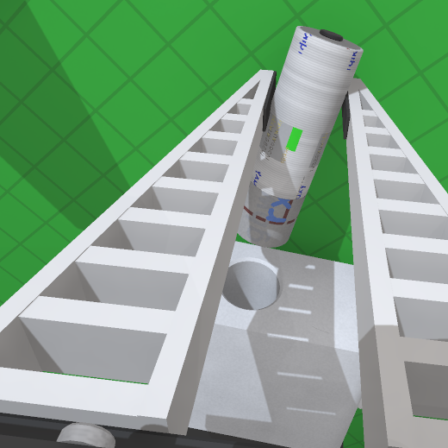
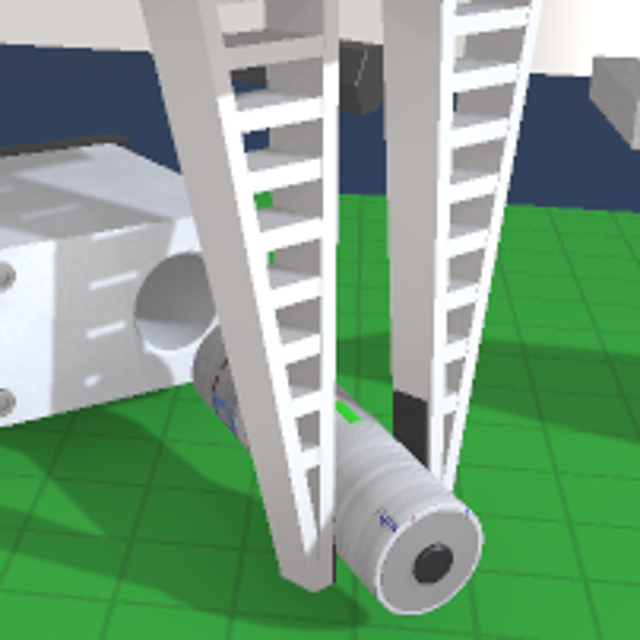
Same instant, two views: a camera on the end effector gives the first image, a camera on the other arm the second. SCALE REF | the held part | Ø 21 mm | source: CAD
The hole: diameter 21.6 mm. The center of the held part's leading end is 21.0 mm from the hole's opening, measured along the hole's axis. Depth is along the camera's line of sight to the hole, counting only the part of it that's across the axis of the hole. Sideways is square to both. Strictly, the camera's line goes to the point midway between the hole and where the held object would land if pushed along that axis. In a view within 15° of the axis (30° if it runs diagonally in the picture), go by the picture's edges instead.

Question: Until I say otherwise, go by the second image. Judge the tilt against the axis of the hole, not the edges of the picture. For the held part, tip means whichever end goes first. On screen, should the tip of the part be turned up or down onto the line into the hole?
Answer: down
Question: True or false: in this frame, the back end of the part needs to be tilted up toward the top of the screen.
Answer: True
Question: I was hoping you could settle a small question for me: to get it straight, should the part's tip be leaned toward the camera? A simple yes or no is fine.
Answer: Yes
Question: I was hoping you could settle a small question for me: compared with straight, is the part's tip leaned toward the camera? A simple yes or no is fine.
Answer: No
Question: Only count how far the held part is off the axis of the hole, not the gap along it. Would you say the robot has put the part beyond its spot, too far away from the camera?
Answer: Yes
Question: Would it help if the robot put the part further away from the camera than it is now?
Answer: No
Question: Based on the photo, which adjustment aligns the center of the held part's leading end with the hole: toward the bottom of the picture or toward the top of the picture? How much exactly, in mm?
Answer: Up, 3.9 mm
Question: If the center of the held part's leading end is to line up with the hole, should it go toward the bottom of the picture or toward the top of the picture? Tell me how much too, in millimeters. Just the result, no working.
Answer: Up, 3.9 mm
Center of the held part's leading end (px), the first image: [260, 227]
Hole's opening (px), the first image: [251, 281]
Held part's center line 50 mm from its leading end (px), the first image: [308, 98]
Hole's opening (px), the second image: [181, 303]
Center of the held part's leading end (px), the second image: [237, 360]
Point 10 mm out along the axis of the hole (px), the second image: [207, 319]
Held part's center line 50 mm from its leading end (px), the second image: [366, 494]
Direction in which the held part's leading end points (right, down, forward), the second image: [-0.43, -0.34, 0.84]
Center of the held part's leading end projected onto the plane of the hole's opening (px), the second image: [182, 325]
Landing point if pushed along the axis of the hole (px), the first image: [252, 271]
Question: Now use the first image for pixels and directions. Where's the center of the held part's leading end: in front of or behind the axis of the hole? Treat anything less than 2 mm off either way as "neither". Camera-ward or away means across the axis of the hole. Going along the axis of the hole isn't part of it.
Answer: Behind
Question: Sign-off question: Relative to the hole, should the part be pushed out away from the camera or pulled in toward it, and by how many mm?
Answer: In toward the camera, 5.0 mm
